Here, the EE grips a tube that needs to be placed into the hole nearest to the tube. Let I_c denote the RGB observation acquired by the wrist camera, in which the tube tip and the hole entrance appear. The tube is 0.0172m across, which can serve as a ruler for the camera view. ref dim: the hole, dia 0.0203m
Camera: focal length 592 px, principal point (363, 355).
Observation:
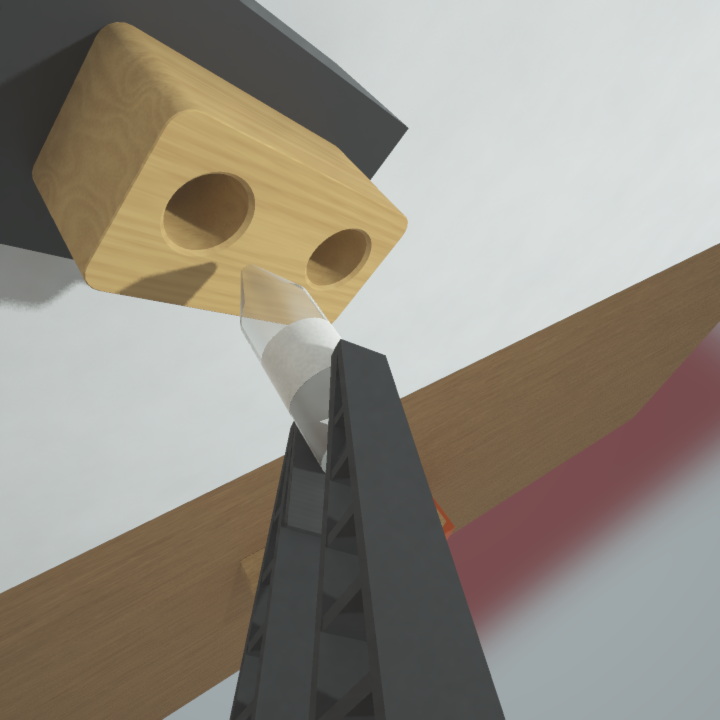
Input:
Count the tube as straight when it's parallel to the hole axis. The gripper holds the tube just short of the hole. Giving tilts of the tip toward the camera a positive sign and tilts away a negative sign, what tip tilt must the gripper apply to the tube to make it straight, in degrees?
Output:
+5°

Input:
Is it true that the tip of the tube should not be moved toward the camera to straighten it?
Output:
No

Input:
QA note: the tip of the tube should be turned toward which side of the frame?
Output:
Left

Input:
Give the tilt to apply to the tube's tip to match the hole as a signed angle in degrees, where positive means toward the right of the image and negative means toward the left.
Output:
-2°

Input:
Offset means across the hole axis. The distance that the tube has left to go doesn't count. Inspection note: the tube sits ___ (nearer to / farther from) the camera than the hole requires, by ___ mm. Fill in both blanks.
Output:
Farther from, 13.8 mm

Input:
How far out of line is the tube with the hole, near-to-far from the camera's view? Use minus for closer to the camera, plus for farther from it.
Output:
+13.8 mm
